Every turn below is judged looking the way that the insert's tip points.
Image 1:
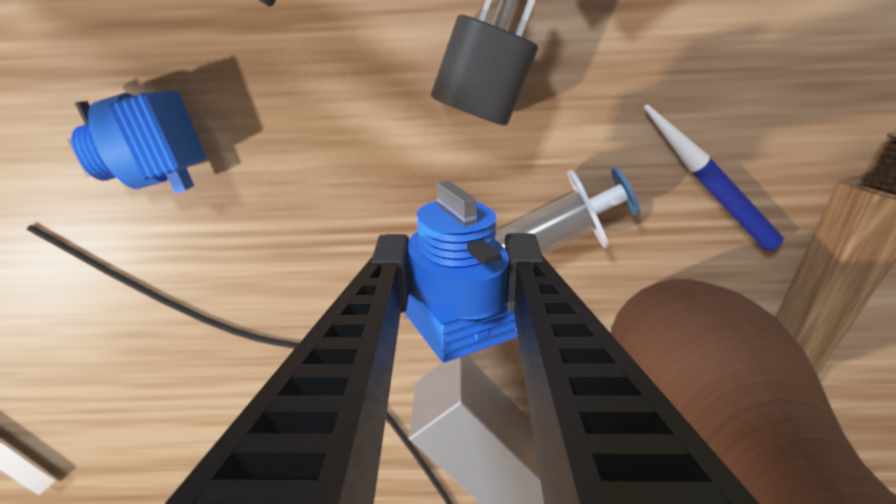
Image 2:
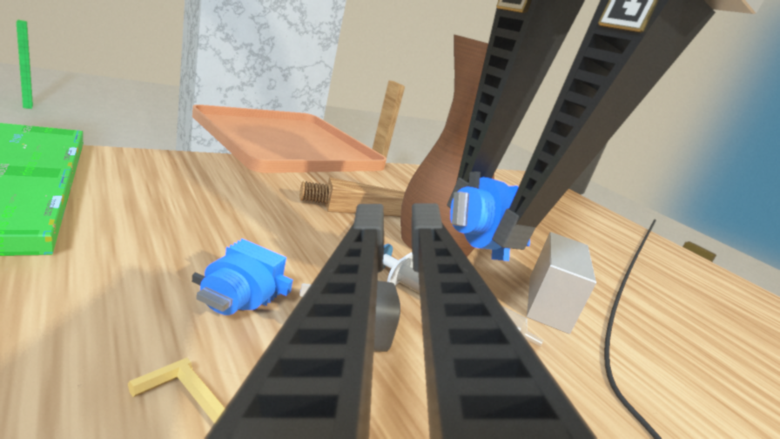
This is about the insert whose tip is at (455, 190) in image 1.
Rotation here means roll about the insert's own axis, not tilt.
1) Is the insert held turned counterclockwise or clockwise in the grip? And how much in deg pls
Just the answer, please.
clockwise, 27.8°
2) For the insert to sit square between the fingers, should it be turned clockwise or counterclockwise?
counterclockwise
